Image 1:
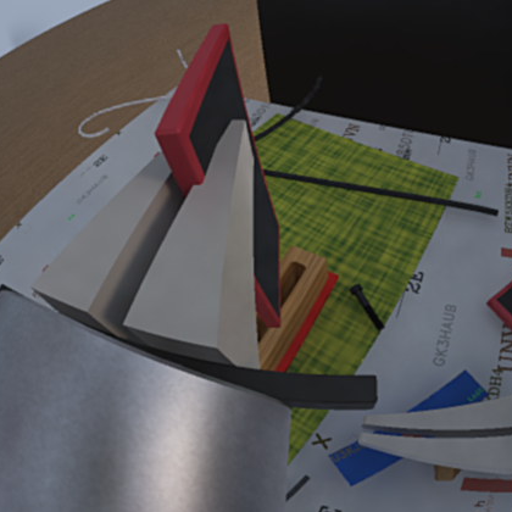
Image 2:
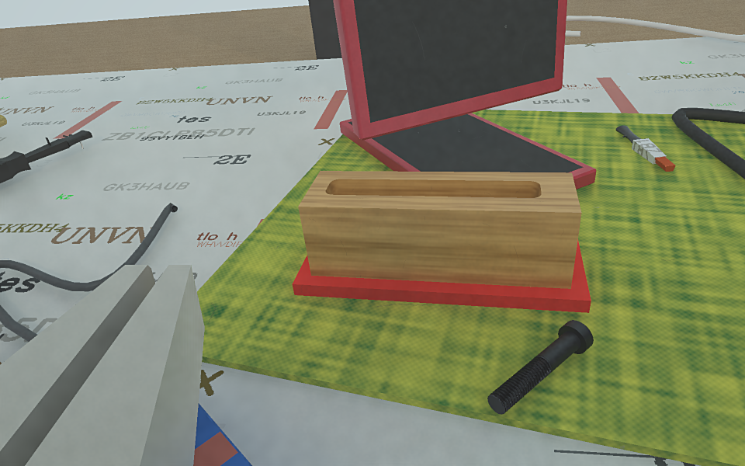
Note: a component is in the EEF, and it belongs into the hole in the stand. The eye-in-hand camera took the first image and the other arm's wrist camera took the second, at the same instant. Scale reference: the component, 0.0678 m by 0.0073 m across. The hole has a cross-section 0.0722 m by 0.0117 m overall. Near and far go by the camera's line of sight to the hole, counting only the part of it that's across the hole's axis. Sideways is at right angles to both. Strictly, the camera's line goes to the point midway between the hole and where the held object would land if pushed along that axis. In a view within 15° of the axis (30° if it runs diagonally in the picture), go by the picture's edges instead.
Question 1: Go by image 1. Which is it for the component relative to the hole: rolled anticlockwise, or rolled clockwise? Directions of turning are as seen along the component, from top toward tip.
Anticlockwise
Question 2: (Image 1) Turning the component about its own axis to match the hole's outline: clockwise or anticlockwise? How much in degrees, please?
Clockwise, 30°
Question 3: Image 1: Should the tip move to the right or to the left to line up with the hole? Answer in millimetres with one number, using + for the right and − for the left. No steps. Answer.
-8
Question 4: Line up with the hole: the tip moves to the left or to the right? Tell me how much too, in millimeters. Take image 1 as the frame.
Left, 8 mm
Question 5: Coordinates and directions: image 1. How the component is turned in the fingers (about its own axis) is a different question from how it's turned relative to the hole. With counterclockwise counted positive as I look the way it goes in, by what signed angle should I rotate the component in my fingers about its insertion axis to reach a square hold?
-8°
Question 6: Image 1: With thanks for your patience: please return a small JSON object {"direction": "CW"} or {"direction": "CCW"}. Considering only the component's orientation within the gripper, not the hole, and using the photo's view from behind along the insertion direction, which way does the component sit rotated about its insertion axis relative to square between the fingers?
{"direction": "CCW"}
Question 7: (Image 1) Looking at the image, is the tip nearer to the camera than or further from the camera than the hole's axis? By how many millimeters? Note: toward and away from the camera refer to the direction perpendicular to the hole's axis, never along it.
Further, 6 mm
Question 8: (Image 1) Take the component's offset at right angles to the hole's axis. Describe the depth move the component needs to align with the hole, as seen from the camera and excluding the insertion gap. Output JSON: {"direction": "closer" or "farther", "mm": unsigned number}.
{"direction": "closer", "mm": 6}
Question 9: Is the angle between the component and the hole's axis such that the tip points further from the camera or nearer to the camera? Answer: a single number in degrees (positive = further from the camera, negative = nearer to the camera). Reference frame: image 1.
1
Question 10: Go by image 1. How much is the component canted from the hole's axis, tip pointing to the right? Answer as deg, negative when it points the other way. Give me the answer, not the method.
2
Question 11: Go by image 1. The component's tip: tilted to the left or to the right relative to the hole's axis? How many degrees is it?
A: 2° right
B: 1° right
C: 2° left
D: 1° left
A
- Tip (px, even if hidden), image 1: (273, 273)
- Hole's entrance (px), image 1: (272, 305)
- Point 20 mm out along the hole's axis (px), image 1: (266, 292)
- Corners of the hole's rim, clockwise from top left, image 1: (292, 259), (307, 266), (250, 356), (234, 347)
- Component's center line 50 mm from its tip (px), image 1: (252, 224)
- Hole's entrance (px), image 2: (429, 187)
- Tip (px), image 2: (461, 112)
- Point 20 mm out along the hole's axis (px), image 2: (427, 132)
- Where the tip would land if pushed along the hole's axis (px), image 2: (461, 189)
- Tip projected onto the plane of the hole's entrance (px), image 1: (281, 293)
